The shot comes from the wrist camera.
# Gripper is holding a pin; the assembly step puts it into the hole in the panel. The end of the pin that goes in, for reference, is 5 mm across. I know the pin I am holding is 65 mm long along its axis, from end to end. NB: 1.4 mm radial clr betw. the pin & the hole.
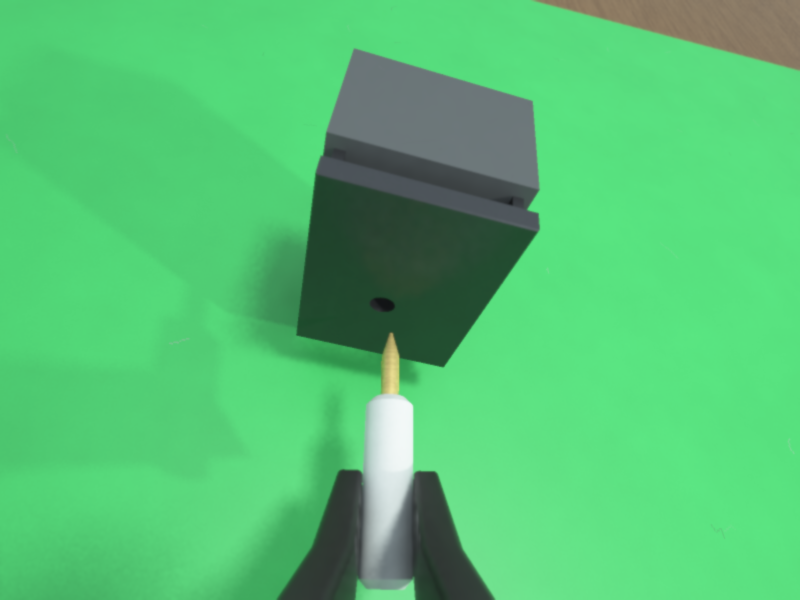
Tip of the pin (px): [391, 333]
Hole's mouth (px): [382, 304]
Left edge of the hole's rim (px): [369, 302]
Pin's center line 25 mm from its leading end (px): [389, 417]
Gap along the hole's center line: 8.4 mm
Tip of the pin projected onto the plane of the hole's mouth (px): [394, 310]
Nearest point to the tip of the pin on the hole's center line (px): [378, 328]
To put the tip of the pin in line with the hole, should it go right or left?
Left
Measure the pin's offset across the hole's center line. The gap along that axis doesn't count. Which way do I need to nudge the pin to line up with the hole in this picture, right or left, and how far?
Left, 3.9 mm
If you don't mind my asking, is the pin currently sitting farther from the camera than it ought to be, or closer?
farther
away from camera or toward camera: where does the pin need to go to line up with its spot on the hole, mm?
toward camera, 1.7 mm
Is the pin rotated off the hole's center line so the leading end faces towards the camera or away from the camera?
Towards
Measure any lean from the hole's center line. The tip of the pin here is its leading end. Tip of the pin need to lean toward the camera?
No
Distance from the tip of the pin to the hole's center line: 4.3 mm
